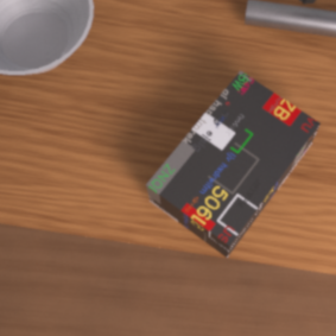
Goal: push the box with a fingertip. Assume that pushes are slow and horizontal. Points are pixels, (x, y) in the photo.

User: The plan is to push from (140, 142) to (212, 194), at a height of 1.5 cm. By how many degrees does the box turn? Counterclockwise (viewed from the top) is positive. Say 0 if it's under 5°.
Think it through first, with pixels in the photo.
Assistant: In the photo, it goes mostly right.
The center of mass is at (233, 162).
The push's line passes below the center of mass.
Pushing right, below the center of mass, turns it counterclockwise.
Answer: 37
